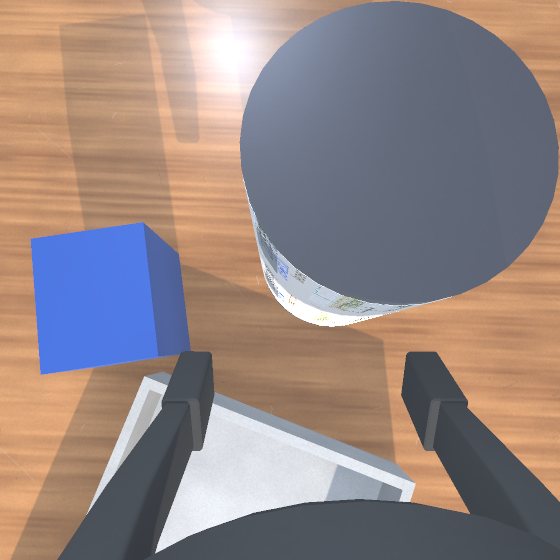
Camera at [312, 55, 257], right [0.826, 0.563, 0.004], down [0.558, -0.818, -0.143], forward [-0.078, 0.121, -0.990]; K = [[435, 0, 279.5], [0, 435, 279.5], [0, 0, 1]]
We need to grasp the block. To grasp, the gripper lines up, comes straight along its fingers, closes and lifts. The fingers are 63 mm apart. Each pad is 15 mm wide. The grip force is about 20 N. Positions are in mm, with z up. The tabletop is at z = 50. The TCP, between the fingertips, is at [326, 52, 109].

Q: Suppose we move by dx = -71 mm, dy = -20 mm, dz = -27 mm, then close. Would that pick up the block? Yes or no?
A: Yes
